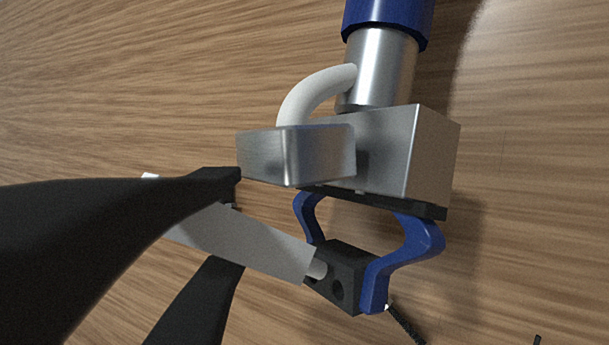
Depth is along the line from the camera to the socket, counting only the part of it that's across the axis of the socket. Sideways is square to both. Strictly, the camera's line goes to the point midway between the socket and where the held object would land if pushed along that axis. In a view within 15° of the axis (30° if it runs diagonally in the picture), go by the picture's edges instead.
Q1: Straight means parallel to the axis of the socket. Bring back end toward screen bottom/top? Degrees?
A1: Toward screen bottom, 26°

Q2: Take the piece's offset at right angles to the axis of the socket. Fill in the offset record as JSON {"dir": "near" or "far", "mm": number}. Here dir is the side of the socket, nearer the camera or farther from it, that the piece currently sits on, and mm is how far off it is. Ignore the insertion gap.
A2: {"dir": "far", "mm": 3.0}

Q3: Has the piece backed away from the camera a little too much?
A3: Yes

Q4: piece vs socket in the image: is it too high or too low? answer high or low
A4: high

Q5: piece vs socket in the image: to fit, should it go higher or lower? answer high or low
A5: low

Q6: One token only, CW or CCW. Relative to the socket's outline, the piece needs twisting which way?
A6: CW

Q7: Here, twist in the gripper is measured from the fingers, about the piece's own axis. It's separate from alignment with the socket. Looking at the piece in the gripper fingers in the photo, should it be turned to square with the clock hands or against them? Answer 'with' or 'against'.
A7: with

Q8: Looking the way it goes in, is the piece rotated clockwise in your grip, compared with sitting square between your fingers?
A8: No
